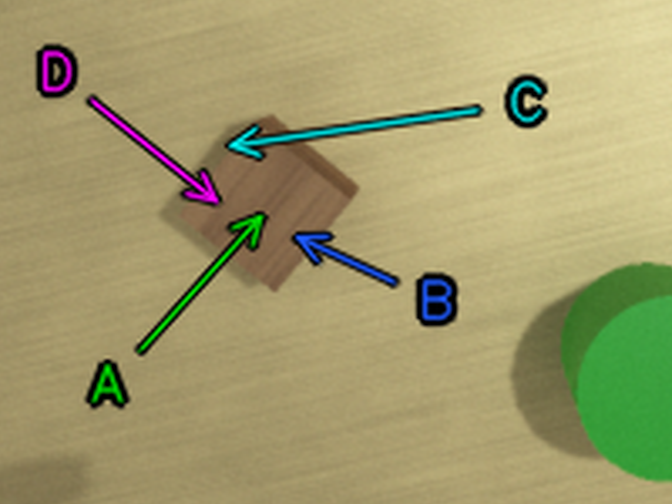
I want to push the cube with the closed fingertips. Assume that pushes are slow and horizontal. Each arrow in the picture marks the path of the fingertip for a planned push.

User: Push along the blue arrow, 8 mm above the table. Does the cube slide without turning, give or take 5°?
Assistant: No.
